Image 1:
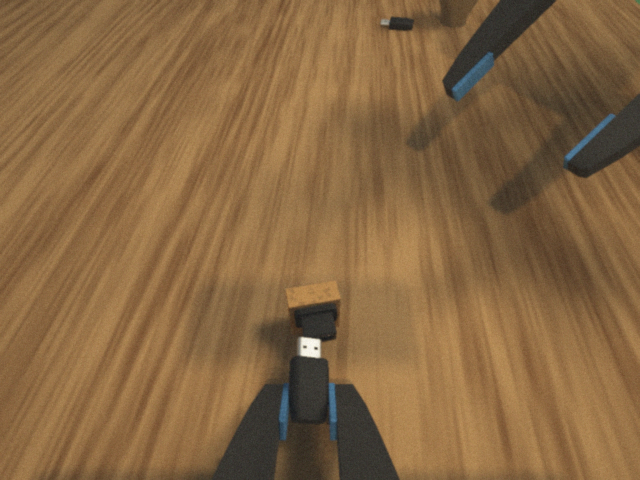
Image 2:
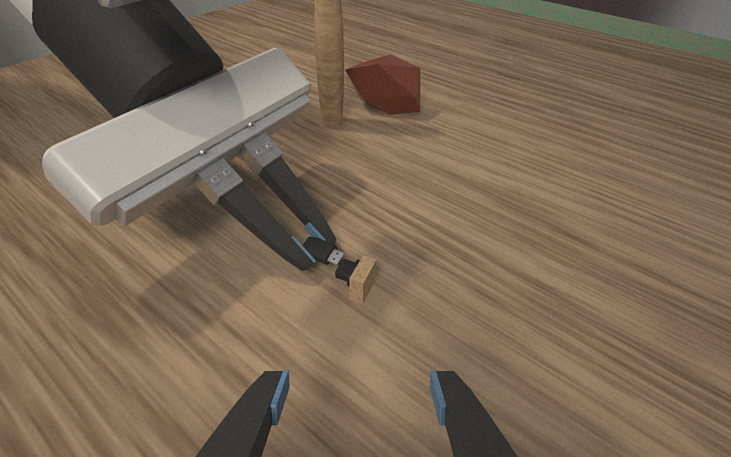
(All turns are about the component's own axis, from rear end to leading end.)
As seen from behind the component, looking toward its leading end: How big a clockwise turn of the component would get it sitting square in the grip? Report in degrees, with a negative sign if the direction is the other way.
-19.0

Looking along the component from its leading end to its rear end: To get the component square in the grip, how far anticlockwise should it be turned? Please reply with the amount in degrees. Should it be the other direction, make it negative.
-19.0

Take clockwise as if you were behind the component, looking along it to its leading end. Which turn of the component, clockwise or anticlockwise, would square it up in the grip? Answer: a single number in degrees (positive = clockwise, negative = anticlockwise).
-19.0
